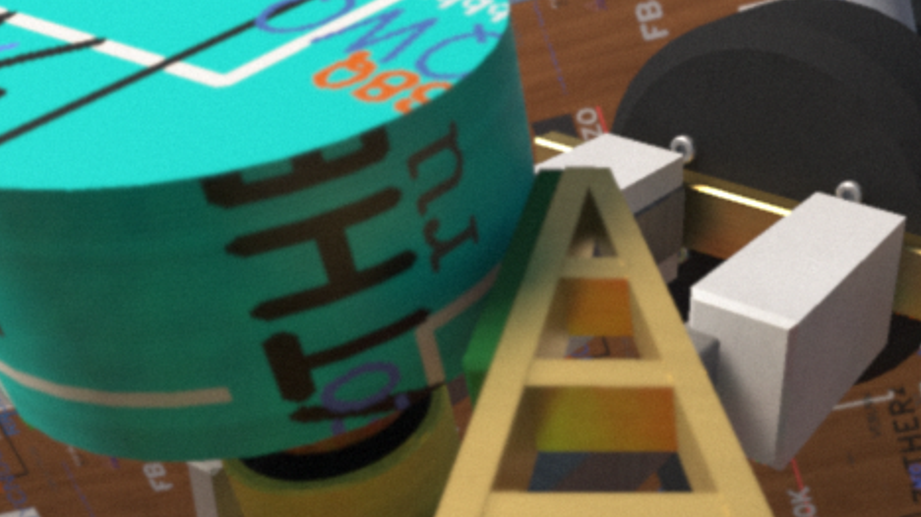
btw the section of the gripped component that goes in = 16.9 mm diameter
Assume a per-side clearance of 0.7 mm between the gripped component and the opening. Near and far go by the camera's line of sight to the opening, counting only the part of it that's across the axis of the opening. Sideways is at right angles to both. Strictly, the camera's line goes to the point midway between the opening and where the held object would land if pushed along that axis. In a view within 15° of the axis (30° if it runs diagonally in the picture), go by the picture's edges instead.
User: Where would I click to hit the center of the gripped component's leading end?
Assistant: [332, 393]

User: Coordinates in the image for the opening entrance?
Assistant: [334, 410]

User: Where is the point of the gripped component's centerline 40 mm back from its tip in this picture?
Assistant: [209, 31]

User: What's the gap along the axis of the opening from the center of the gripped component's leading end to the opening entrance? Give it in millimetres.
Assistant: 2 mm

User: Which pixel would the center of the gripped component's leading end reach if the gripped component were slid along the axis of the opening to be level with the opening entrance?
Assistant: [338, 409]

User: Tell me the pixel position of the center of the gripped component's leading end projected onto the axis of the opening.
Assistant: [329, 394]

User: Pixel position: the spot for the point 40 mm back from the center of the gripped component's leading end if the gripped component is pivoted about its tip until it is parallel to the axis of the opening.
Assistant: [210, 30]

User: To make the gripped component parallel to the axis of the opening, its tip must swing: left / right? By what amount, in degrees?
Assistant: 0°

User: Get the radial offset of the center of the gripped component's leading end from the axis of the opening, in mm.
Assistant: 0 mm
